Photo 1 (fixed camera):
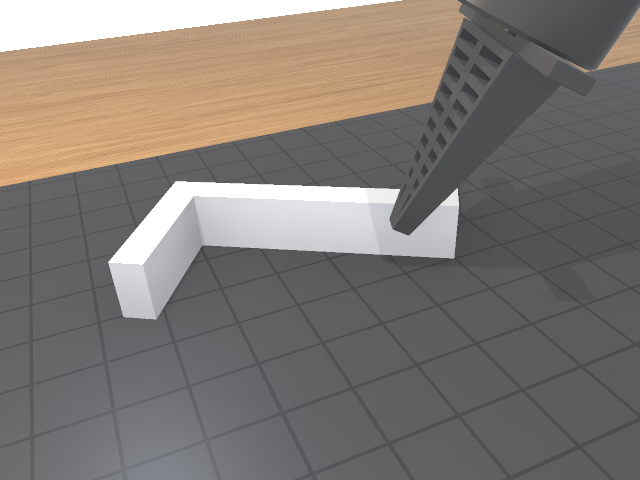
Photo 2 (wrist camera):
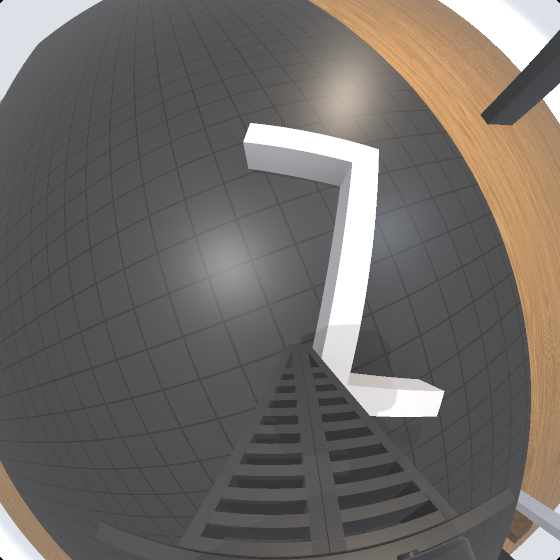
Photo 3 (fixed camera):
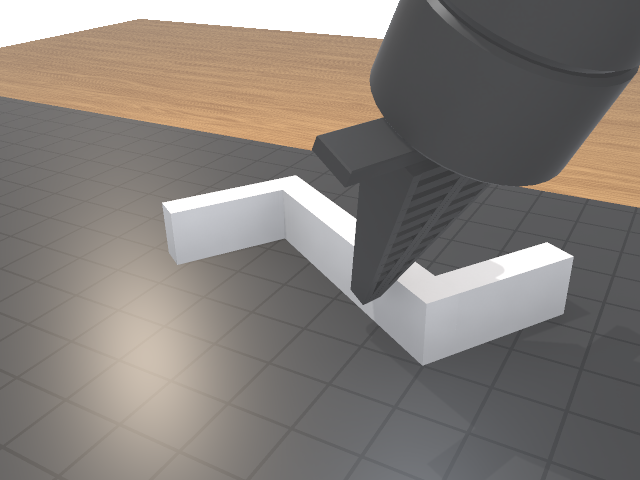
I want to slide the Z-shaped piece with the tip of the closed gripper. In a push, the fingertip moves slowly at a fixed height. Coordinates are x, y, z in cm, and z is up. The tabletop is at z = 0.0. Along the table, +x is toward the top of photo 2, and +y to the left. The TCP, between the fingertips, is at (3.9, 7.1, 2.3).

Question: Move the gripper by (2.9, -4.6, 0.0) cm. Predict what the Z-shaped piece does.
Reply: It slides, and turns counterclockwise by about 25° (seen from above).
